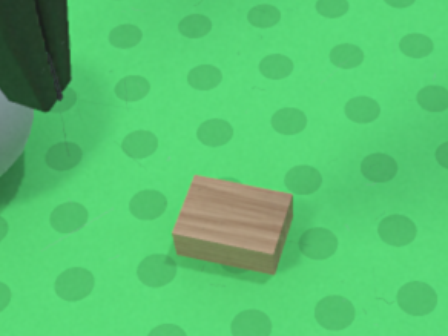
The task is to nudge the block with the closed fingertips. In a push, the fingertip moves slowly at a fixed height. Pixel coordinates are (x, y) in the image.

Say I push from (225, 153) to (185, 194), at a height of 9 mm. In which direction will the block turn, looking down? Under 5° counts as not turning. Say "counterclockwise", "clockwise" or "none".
counterclockwise
